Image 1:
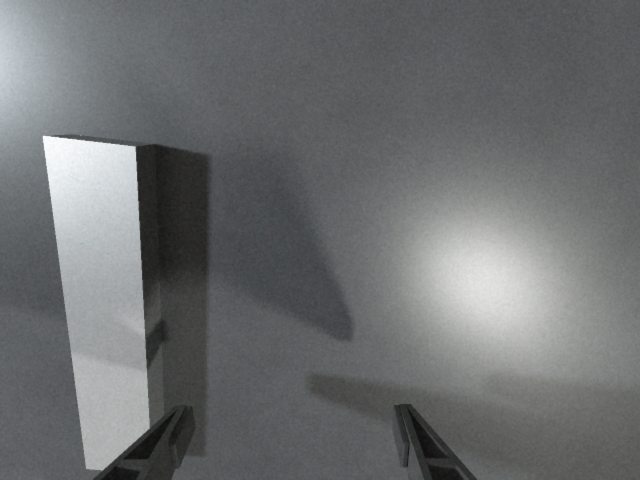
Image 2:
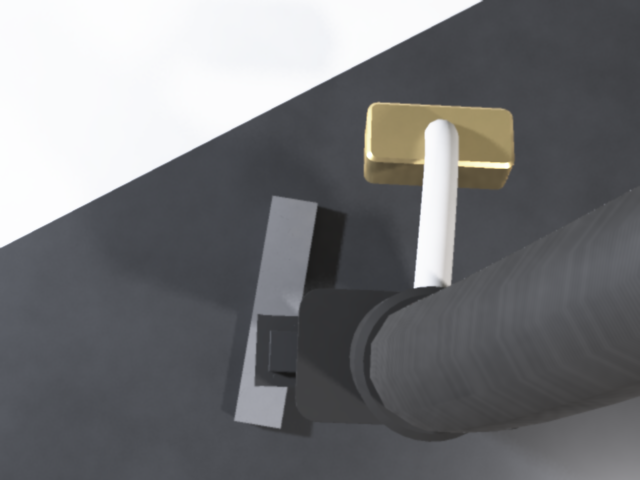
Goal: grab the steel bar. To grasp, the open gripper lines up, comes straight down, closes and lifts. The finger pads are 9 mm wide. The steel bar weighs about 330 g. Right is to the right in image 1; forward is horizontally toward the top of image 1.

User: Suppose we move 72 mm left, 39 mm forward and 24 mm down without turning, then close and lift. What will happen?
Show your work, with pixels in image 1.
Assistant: Open fingertips: (0, 273) and (179, 272)
Their height above the table: 4 mm
Way in: clear.
The fingers overlap it by 8 mm from their tips.
Width at the pads: 25 mm
Once gripped, the pads press on it head-on.
Weight: about 330 g
Center of mass: (116, 324), 20 mm horizontally from the middle of where it's gripped
The pads can hold that.
Answer: It's held firmly, and lifts cleanly.

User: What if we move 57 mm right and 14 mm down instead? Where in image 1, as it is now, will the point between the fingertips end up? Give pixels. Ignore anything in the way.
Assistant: (456, 386)
